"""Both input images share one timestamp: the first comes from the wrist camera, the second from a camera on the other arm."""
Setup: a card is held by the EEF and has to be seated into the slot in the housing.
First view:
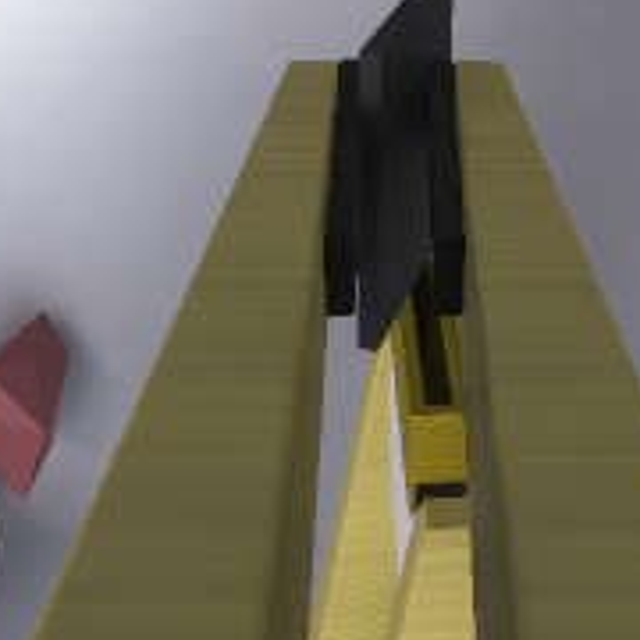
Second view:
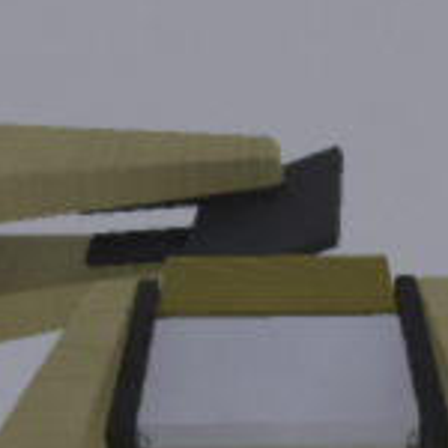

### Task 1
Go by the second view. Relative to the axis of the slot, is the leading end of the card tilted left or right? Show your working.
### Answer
Leading end at (254, 269)
20 mm back along its center line: (265, 206)
If it were straight, that would be at (255, 207)
The difference has a component of 10.1 px right
At about 6.6 px/mm, that's 10.1 / 6.6 = 1.5 mm
Its tail end leans asin(1.5 / 20) = 4° that way, so its leading end points left
So: Left
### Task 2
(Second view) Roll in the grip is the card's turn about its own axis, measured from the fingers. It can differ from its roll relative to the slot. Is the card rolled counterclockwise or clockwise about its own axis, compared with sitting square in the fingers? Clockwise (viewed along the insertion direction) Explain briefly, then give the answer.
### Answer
Across its leading end, its midline runs from (174, 296) to (336, 241)
Square in the fingers, that would run from (166, 273) to (342, 265)
So it's rolled about 18° clockwise
So: Clockwise
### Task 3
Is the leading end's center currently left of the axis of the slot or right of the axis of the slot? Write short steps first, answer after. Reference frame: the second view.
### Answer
Leading end at (254, 269), slot at (277, 277)
Gap along the axis ≈ 7.8 mm
Pushed straight in, it lands at (253, 297)
Its miss has a component of 23.4 px left
Scale that way ≈ 7.77 px/mm
Offset = 23.4 / 7.77 = 3.0 mm
So: Left
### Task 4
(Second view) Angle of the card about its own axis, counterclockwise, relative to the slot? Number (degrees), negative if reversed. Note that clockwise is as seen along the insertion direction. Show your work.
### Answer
Across its leading end, its midline runs from (174, 296) to (336, 241)
Matched to the slot, that would run from (166, 267) to (342, 271)
So it's rolled about 22° clockwise
So: -22
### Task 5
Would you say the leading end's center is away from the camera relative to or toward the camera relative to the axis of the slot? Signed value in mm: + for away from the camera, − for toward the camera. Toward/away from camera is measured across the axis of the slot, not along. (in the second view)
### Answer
2.9
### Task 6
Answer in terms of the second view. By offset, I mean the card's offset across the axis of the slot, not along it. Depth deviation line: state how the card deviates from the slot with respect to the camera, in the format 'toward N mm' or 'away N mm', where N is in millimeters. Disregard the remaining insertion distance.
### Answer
away 2.9 mm
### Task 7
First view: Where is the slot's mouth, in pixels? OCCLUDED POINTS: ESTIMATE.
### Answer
(428, 320)
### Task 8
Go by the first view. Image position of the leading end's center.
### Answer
(405, 283)
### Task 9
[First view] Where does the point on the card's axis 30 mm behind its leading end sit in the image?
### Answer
(409, 20)
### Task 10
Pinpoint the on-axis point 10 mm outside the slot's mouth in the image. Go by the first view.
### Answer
(429, 246)
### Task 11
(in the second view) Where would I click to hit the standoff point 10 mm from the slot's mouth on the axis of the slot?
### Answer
(276, 242)
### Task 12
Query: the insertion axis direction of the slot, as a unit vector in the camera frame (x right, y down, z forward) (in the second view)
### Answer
[0.03, 0.41, -0.91]
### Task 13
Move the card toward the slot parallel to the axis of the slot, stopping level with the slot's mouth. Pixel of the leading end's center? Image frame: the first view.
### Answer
(404, 341)
